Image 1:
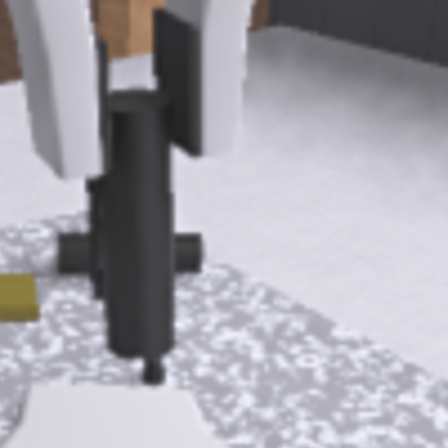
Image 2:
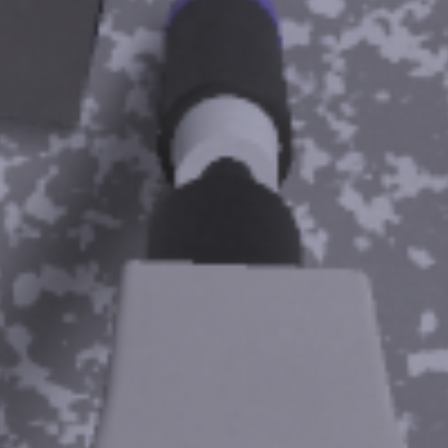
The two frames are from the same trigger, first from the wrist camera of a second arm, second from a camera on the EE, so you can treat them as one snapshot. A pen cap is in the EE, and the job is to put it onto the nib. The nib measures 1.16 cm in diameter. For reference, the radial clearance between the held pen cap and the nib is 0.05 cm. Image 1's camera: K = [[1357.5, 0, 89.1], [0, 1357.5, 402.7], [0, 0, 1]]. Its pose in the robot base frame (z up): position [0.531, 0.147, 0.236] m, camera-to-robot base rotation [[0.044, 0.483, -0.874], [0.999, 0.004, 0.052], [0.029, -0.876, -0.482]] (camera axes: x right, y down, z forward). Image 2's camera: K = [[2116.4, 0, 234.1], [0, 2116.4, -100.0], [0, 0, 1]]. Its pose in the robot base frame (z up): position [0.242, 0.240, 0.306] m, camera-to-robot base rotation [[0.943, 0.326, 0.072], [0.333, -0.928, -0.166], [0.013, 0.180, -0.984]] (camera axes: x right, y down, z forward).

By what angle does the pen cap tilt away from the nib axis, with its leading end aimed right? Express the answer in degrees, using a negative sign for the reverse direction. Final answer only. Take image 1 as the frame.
4

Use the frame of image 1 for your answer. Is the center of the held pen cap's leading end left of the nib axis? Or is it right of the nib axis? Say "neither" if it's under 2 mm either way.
left
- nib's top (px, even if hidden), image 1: (155,346)
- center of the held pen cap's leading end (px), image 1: (140,345)
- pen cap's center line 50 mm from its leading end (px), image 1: (133,122)
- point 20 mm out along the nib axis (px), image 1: (159,261)
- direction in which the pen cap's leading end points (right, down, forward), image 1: [0.04, 0.87, 0.50]
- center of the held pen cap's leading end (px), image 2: (223,244)
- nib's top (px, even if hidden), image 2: (227,210)
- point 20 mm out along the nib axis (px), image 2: (229,282)
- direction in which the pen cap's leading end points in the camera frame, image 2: [0.00, -0.25, 0.97]
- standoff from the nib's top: 0.7 mm
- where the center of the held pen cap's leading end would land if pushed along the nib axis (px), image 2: (223,242)
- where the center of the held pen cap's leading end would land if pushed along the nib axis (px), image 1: (140,348)
